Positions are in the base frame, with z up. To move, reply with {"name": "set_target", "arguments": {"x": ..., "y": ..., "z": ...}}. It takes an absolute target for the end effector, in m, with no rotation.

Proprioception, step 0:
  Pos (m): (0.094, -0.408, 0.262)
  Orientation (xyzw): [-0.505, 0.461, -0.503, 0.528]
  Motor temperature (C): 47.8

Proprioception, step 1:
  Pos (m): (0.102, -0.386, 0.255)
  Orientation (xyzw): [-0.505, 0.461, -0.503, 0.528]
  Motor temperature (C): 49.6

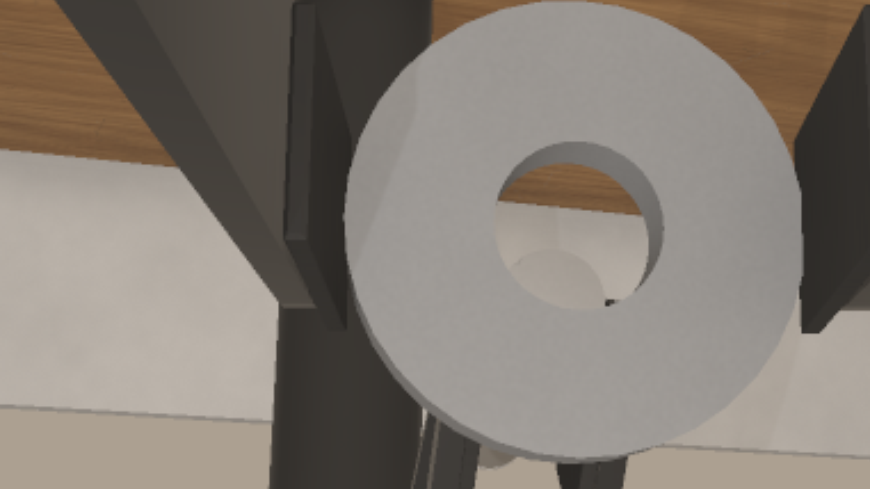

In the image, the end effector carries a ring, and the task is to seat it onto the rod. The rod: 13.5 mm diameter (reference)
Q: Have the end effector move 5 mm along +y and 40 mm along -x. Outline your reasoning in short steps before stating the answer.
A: Now at (0.102, -0.386, 0.255)
Move by (-0.040, 0.005, 0.000)
x: 0.102 - 0.040 = 0.062
y: -0.386 + 0.005 = -0.381
z: 0.255 + 0.000 = 0.255
Answer: {"name": "set_target", "arguments": {"x": 0.062, "y": -0.381, "z": 0.255}}
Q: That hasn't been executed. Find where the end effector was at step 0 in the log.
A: (0.094, -0.408, 0.262)
